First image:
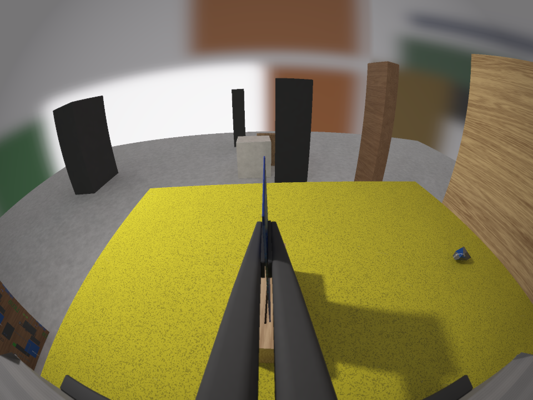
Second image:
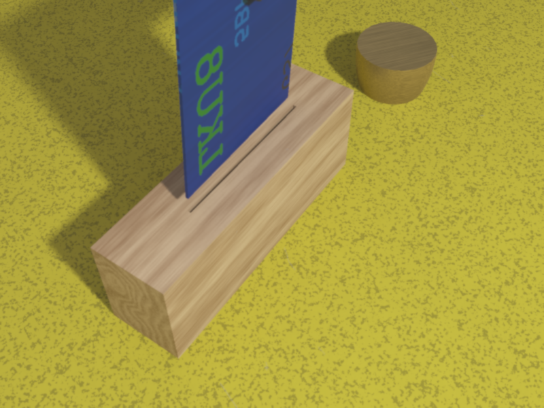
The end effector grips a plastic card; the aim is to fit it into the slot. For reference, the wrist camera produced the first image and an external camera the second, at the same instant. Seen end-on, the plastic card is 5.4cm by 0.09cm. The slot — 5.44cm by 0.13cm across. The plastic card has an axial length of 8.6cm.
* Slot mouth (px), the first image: x=267, y=290
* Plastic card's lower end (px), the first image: x=269, y=287
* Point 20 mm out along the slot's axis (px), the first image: x=267, y=273
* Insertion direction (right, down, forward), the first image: [0.01, 0.86, 0.51]
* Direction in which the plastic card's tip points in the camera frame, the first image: [0.04, 0.83, 0.55]
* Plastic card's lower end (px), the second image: x=240, y=144
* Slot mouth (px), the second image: x=245, y=155
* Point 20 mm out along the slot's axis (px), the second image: x=243, y=105
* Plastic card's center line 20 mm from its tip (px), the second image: x=242, y=92
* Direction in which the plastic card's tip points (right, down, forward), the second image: [-0.05, 0.66, 0.75]
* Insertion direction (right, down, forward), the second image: [0.00, 0.64, 0.77]
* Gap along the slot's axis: 3.7 mm
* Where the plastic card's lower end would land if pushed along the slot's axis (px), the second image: x=241, y=152
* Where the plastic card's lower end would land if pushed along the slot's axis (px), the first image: x=269, y=290
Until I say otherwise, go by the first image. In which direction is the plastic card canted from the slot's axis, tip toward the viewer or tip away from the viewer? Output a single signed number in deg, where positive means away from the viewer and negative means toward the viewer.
3
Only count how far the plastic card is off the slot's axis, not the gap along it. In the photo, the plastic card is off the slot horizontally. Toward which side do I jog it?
The left side
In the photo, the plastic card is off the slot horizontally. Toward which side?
The right side
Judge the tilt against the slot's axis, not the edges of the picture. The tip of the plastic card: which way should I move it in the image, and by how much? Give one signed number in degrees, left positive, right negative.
2°
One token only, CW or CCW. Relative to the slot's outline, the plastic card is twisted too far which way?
CCW
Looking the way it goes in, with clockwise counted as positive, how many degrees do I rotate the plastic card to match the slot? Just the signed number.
+3
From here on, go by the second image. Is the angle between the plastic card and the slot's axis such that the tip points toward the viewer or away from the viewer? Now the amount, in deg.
1 degree toward
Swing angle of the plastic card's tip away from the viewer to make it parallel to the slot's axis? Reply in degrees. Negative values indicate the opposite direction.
1
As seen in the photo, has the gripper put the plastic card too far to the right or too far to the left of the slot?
It has put it too far to the left.
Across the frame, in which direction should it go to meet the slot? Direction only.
right
